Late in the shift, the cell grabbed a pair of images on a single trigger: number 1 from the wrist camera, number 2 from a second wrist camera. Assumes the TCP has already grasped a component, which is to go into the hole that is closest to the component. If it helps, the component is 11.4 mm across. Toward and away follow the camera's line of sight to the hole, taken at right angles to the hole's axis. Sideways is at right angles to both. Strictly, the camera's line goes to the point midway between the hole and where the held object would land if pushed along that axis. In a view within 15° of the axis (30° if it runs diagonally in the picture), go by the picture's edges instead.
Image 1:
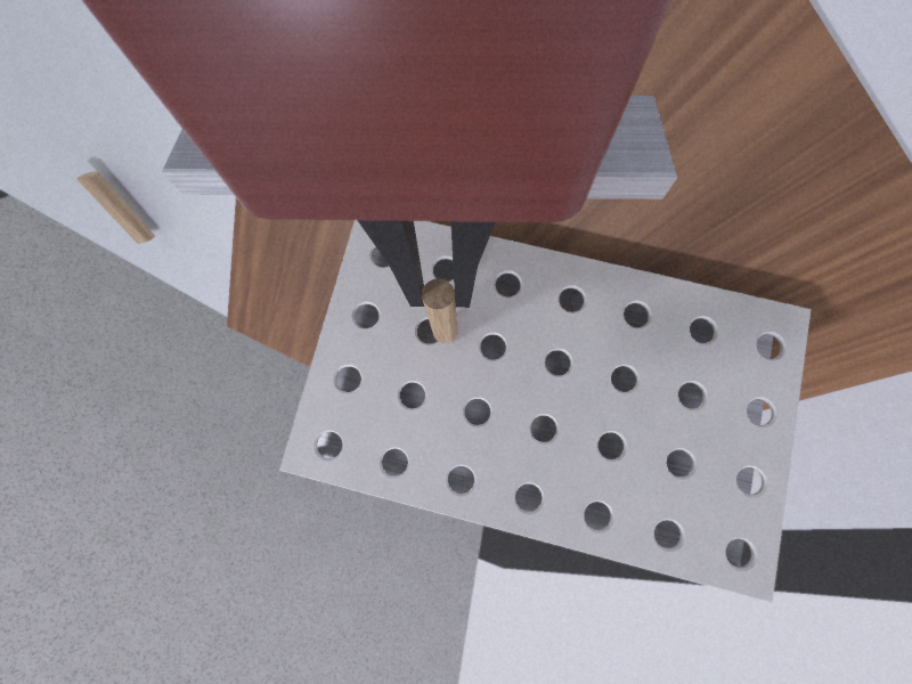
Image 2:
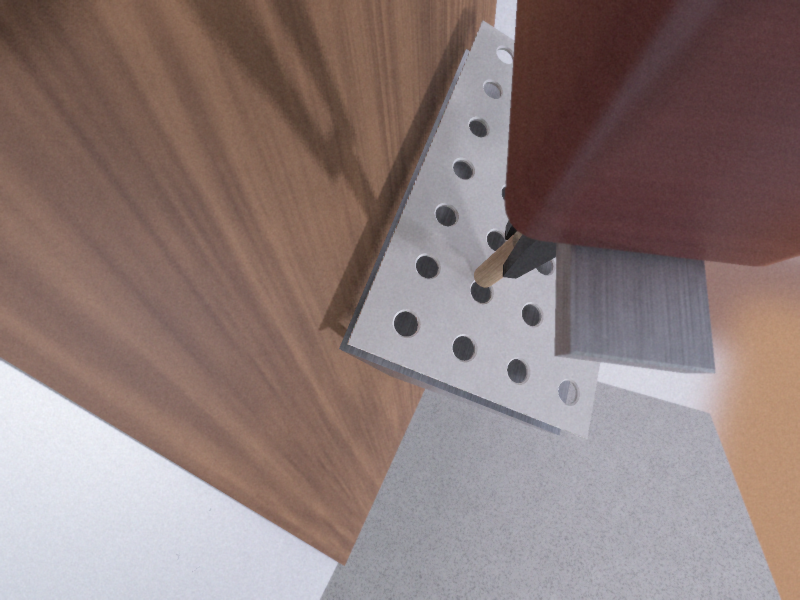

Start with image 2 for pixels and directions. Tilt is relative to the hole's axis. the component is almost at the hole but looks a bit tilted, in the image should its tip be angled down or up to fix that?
its tip should be angled up.
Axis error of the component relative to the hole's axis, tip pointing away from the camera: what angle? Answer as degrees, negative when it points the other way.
7.0
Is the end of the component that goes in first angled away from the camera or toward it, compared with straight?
away
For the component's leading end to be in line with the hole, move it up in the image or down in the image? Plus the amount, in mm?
6.0 mm down
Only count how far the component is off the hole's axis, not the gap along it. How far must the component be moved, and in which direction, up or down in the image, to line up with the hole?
6.0 mm down
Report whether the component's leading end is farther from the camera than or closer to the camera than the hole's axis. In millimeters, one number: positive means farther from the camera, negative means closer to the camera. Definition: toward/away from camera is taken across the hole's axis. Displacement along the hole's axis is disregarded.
4.8
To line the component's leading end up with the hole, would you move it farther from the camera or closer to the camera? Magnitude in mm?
4.8 mm closer
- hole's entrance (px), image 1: [429, 331]
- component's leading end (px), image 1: [445, 331]
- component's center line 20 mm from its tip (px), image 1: [442, 316]
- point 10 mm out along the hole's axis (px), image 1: [426, 326]
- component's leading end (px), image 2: [484, 276]
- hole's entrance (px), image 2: [482, 291]
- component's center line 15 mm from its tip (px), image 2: [497, 266]
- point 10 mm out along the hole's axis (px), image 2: [492, 286]
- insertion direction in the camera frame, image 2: [-0.25, 0.19, 0.95]
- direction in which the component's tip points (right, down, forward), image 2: [-0.11, 0.20, 0.97]
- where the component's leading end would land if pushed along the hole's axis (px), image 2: [483, 277]
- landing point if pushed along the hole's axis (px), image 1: [445, 332]
